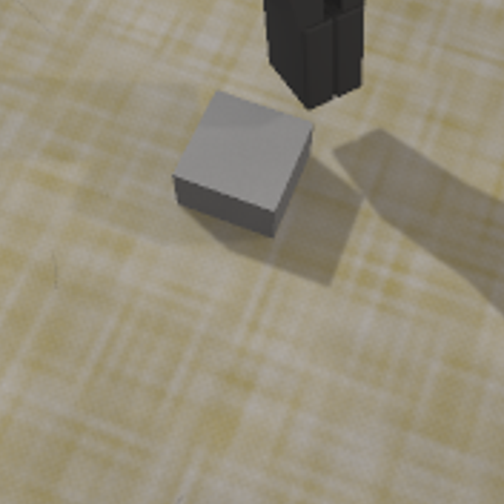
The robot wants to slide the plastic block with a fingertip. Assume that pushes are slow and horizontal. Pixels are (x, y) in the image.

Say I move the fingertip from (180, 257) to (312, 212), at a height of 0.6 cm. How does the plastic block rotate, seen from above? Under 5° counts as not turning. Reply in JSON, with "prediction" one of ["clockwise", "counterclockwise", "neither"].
{"prediction": "counterclockwise"}
